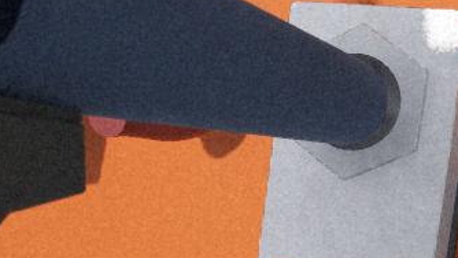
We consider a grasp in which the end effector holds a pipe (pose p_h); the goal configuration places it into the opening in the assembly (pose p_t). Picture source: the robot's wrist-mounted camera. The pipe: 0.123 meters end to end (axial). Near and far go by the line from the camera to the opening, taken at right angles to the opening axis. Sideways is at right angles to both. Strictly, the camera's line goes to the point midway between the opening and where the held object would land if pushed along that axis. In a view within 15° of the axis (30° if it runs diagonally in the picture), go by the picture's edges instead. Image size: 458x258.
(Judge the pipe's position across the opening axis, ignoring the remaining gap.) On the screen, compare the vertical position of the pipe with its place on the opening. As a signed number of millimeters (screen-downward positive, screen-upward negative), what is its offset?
+0.9 mm
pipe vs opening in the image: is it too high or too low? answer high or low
low
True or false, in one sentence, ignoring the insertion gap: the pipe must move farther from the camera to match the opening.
False, it must not move farther from the camera.
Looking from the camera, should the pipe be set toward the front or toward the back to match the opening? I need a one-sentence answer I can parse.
It should be set toward the front.
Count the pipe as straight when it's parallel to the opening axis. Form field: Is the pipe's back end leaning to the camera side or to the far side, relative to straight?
The back end leans 6° to the far side.
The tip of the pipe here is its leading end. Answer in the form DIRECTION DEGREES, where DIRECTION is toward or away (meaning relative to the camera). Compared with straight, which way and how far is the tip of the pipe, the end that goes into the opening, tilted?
toward 6
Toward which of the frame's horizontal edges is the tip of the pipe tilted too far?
Toward the top edge
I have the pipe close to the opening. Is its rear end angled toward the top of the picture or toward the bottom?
Bottom
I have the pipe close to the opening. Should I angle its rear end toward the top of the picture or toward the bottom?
Top
